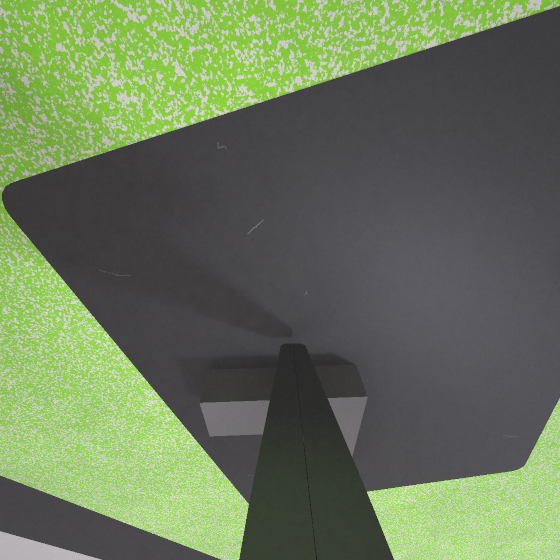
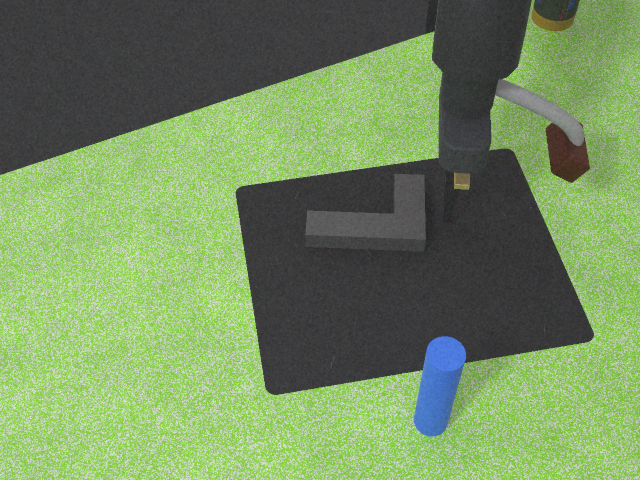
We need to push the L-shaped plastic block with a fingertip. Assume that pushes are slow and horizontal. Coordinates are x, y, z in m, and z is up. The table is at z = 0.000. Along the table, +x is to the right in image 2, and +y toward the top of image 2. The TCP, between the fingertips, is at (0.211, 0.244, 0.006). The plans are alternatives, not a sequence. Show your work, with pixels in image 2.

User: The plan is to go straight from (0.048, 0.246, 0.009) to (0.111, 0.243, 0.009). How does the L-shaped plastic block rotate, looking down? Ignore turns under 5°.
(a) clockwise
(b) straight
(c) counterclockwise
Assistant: Center of mass: (379, 221)
Path: (278, 217) to (343, 219)
Looking along the push, its line passes 0.001 m left of the center of mass.
That leaves almost no lever to turn it.
Answer: b

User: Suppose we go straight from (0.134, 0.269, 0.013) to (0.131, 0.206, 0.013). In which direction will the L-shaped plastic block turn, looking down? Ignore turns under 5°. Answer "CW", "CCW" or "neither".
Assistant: Center of mass: (379, 221)
Path: (366, 195) to (364, 247)
Looking along the push, its line passes 0.013 m right of the center of mass.
Pushing on the right turns it counterclockwise.
Answer: CCW

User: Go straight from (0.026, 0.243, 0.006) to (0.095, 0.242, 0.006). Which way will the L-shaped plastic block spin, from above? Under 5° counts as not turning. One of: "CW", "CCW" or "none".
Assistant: Center of mass: (379, 221)
Path: (256, 221) to (326, 222)
Looking along the push, its line passes 0.001 m left of the center of mass.
That leaves almost no lever to turn it.
Answer: none
